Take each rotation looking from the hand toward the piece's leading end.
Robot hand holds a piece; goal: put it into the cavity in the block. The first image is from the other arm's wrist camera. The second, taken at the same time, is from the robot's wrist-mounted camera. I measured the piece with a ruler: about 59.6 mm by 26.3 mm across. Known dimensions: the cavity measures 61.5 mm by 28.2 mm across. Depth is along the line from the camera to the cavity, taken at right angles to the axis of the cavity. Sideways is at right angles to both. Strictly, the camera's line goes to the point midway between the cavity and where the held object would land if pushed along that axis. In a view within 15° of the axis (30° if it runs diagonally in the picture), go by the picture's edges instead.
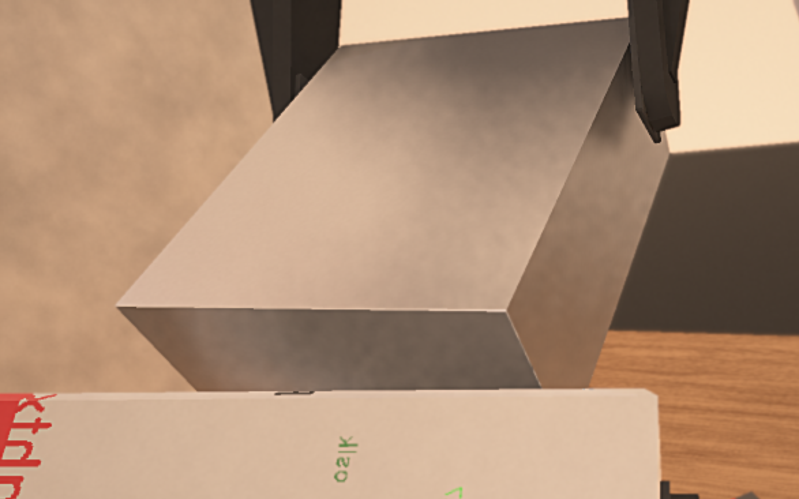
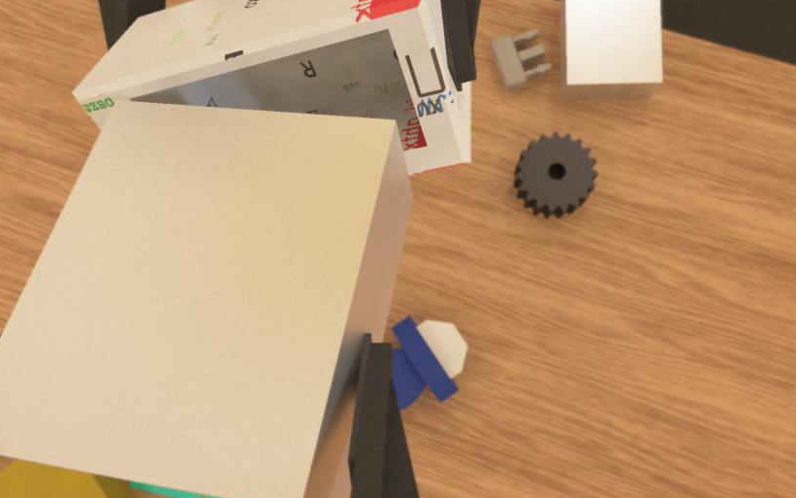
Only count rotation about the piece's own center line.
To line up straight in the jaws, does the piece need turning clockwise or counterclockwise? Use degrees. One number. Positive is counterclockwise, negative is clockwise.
-7
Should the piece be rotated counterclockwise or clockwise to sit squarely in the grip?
clockwise
